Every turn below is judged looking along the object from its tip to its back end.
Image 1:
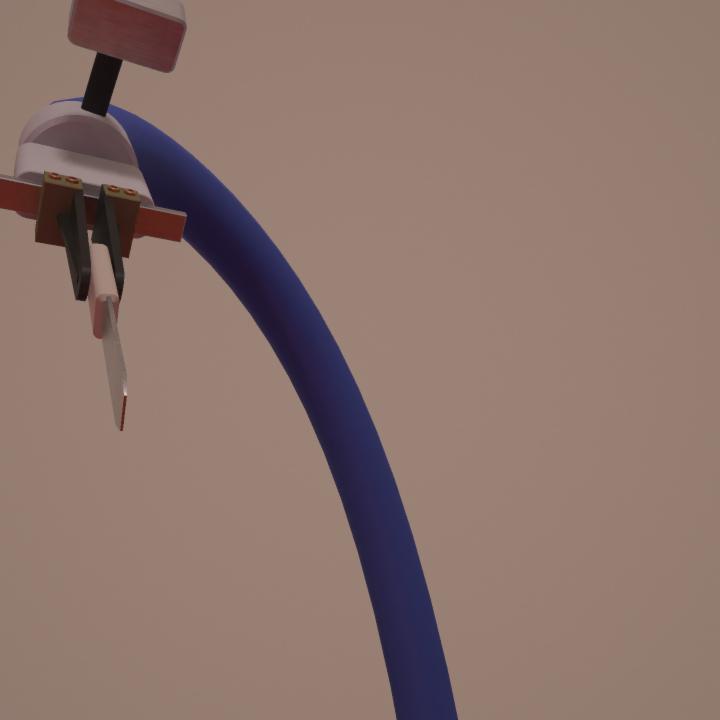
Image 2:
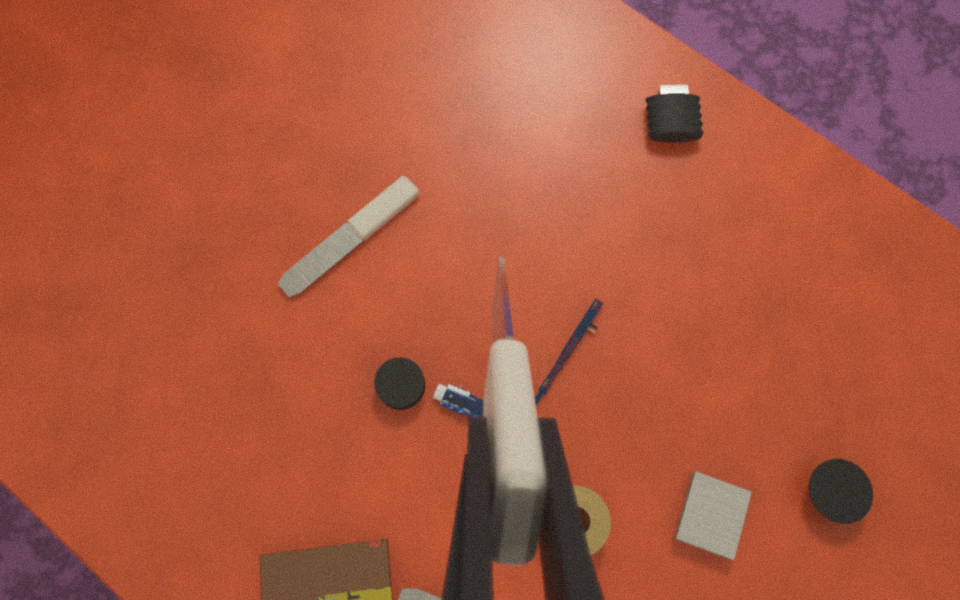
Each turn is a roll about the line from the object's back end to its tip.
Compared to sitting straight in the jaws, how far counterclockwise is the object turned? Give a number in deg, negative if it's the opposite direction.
5
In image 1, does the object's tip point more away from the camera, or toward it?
Toward
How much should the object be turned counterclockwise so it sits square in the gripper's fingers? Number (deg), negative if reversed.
-5
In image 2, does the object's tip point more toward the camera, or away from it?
Away
